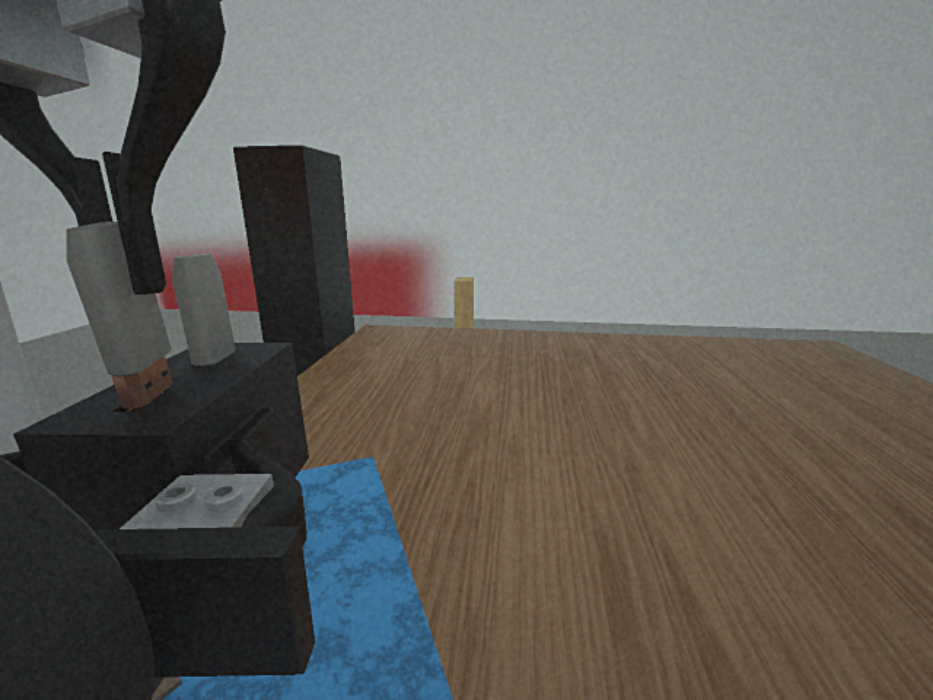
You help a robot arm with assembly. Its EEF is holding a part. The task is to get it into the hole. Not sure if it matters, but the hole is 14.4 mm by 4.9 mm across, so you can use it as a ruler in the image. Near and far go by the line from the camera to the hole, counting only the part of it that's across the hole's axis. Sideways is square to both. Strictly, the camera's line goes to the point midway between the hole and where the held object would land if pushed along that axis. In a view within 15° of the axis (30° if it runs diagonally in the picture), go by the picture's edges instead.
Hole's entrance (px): (144, 398)
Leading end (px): (152, 394)
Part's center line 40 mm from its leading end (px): (99, 229)
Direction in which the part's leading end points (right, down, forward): [-0.01, 0.91, 0.40]
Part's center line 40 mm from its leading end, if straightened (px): (107, 227)
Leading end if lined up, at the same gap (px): (142, 394)
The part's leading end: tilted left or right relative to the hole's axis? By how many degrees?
Right, 2.2 degrees
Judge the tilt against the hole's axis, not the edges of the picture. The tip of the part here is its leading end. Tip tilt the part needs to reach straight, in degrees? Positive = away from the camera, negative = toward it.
-5.5°
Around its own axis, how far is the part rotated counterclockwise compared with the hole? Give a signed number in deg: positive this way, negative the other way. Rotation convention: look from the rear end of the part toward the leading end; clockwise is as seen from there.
+3.3
